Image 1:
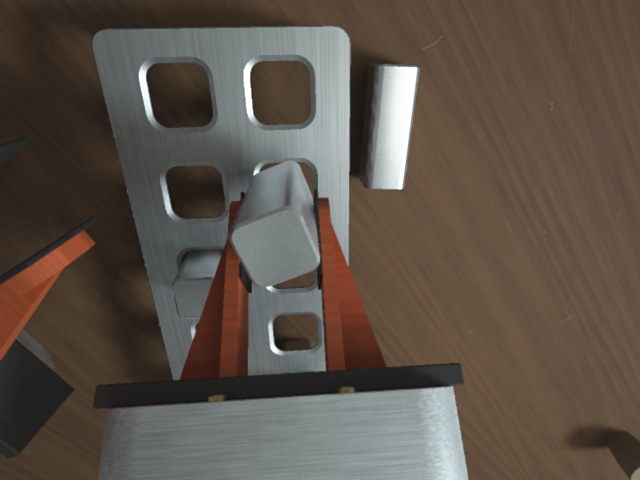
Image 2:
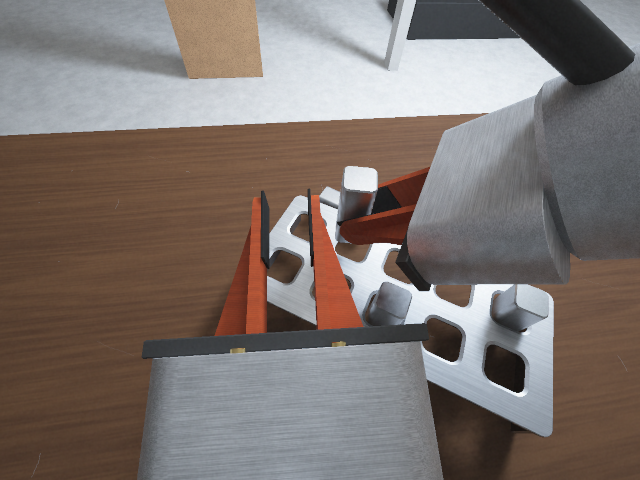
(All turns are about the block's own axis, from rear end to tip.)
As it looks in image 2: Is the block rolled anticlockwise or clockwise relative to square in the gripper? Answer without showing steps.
anticlockwise
